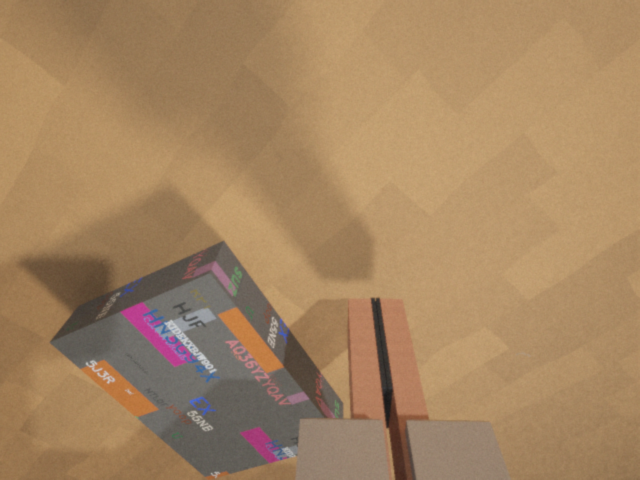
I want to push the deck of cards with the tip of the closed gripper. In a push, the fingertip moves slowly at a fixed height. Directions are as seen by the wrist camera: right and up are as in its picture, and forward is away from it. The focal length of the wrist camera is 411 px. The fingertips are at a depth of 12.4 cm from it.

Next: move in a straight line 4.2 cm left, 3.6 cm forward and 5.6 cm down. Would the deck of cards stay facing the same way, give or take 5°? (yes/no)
no

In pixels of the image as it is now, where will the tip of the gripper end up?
(254, 443)
